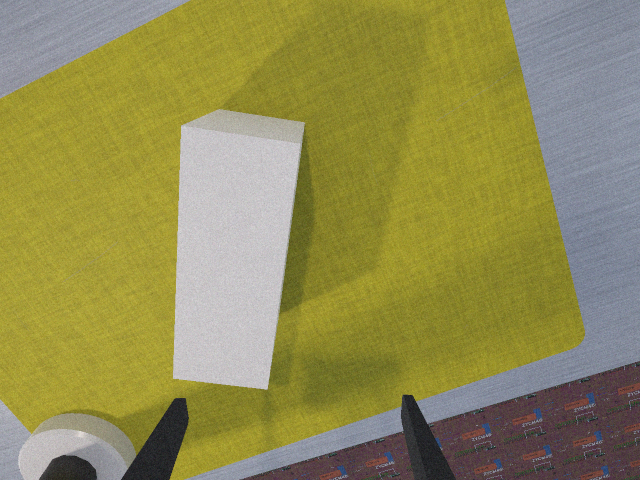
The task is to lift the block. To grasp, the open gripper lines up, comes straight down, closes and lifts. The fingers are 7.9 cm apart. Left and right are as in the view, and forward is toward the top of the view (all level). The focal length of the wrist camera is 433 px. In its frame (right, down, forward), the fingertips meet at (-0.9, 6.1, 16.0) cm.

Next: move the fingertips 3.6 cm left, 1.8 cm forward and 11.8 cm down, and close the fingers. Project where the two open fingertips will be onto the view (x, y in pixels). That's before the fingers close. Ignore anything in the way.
(177, 242) and (308, 240)

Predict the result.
It's held firmly, and lifts cleanly.

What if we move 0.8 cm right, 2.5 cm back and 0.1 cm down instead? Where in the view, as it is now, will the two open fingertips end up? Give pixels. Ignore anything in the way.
(217, 454) and (417, 452)

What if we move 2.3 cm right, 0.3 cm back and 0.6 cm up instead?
(248, 426) and (467, 422)
